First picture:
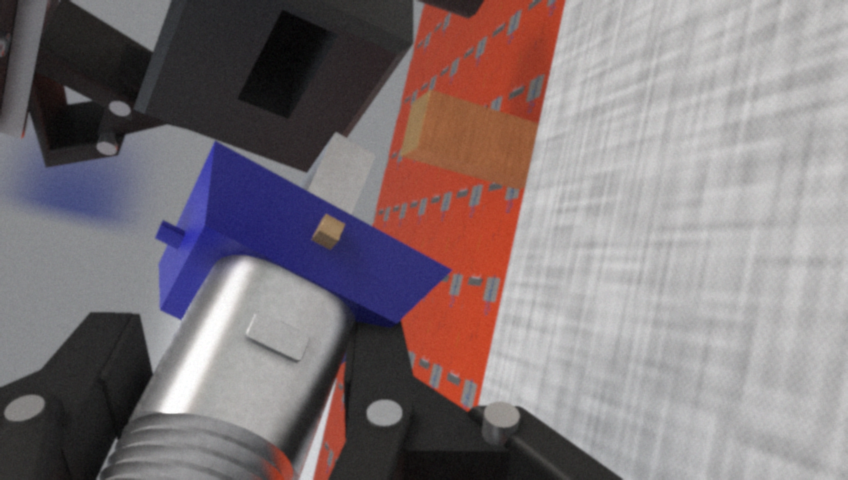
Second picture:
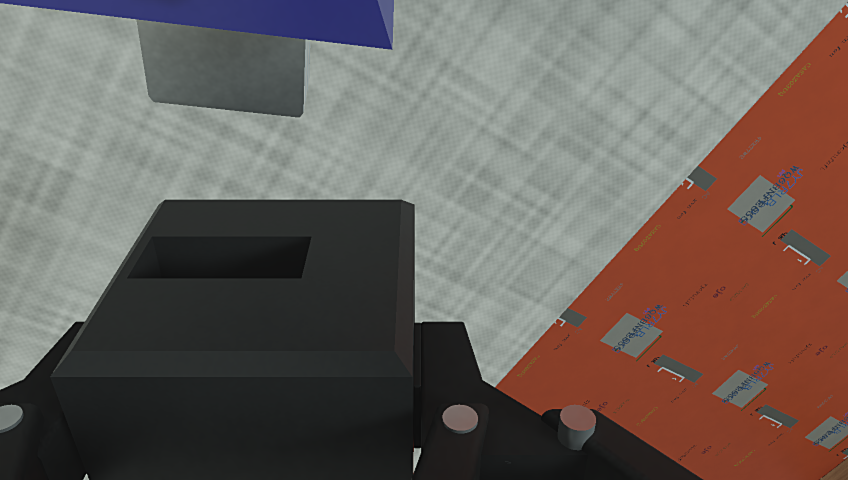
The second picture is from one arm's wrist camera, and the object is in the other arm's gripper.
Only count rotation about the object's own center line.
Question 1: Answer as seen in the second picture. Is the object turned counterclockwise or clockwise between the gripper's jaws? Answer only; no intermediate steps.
Clockwise
